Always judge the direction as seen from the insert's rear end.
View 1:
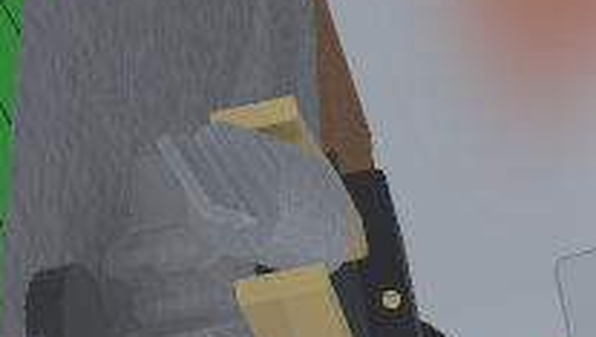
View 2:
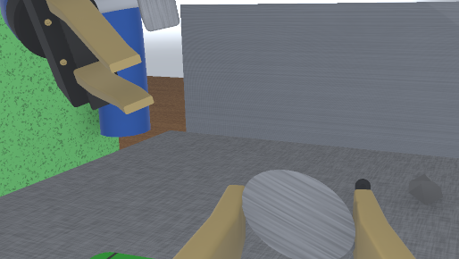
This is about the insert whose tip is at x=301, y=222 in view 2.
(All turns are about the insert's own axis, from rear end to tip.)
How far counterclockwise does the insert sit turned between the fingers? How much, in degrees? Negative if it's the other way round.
-26

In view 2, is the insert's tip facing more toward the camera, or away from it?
Away
